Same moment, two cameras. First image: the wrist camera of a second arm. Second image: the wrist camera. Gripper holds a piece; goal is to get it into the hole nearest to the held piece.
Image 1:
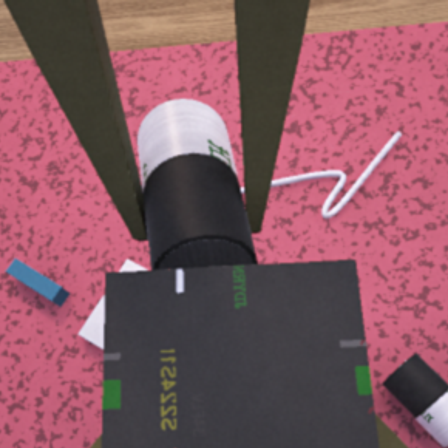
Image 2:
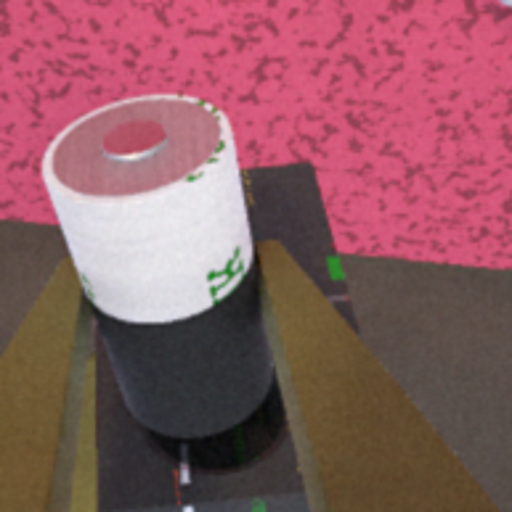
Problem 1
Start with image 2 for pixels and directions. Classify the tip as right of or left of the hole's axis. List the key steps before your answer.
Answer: Tip at (197, 374), hole at (213, 394)
Gap along the axis ≈ 9.9 mm
Pushed straight in, it lands at (198, 395)
Its miss has a component of 15.1 px left
Scale that way ≈ 4.41 px/mm
Offset = 15.1 / 4.41 = 3.4 mm
=> left
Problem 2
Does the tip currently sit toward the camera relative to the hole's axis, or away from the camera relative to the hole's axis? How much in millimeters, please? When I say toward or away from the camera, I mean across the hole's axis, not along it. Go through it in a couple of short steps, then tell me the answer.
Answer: Image 2: tip at (197, 374), hole at (213, 394)
Image 1: tip at (206, 273), hole at (218, 302)
Let g be the gap along the axis, d the offset away from image 2's camera, and s the offset to the right in image 2
s ≈ -3.4 mm
In image 2 it looks 4.4 mm out along the axis: 0.46 g + 0.89 d + 0.02 s = 4.4
In image 1 it looks 9.1 mm out along the axis: 0.92 g - 0.38 d + 0.04 s = 9.1
Solving: g = 10.0 mm, d = -0.1 mm
=> toward, 0.1 mm
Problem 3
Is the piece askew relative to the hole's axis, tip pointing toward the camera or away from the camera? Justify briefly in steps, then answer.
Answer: Tip at (197, 374)
50 mm back along its center line: (148, 193)
If it were straight, that would be at (187, 229)
The difference has a component of 43.3 px away from the camera
At about 4.34 px/mm, that's 43.3 / 4.34 = 10.0 mm
Its rear end leans asin(10.0 / 50) = 12° that way, so its tip points toward the camera
=> toward
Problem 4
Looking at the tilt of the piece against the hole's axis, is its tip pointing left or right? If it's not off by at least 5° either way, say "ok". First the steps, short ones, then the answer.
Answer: Tip at (197, 374)
50 mm back along its center line: (148, 193)
If it were straight, that would be at (187, 229)
The difference has a component of 38.3 px left
At about 5.73 px/mm, that's 38.3 / 5.73 = 6.7 mm
Its rear end leans asin(6.7 / 50) = 8° that way, so its tip points right
=> right
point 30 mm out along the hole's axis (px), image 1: (214, 215)
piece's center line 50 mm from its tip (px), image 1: (187, 162)
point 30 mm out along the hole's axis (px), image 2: (211, 323)
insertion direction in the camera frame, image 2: [0.05, 0.66, 0.75]
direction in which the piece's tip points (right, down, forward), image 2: [0.19, 0.78, 0.59]
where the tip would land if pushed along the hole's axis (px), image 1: (207, 303)
